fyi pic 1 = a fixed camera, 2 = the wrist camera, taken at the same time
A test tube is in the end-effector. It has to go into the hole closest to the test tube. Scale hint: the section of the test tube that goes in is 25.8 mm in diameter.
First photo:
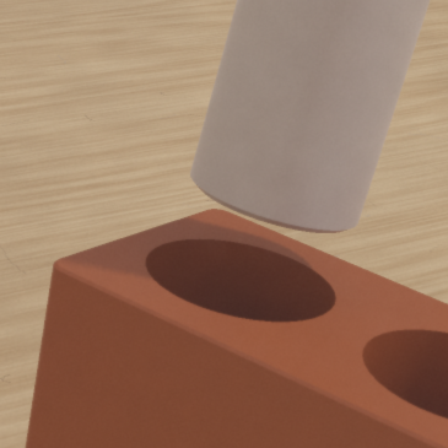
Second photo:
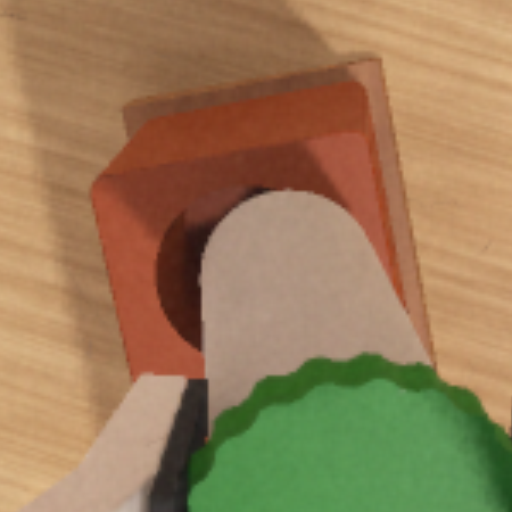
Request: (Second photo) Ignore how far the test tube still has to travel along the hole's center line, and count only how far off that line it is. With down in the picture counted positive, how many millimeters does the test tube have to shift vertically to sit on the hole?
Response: 2.6 mm
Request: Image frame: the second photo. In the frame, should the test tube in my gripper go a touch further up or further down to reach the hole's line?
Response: down
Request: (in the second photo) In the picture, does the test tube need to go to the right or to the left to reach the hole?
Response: It needs to go to the left.
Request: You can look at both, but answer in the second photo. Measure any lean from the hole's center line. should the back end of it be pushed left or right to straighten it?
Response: left
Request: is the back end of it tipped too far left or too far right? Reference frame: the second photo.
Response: right
